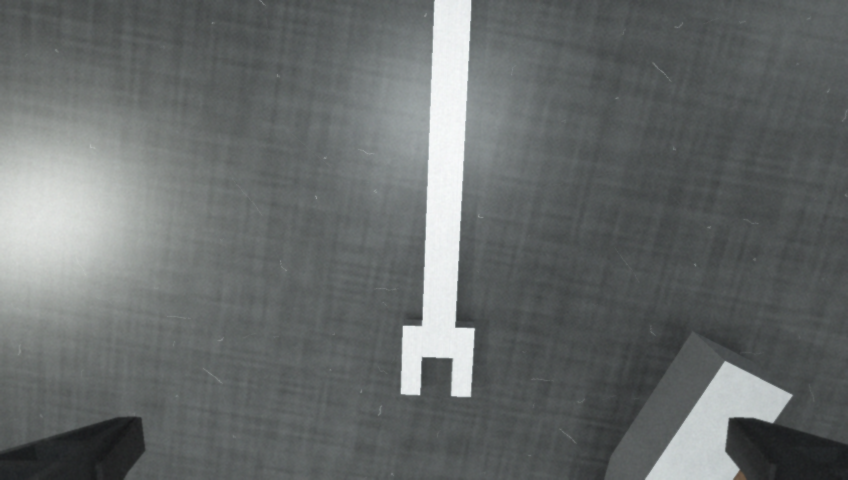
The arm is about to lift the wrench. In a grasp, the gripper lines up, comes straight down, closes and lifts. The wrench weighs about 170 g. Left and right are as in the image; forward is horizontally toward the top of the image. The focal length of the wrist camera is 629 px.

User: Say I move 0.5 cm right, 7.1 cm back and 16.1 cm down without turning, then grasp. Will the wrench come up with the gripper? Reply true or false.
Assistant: true
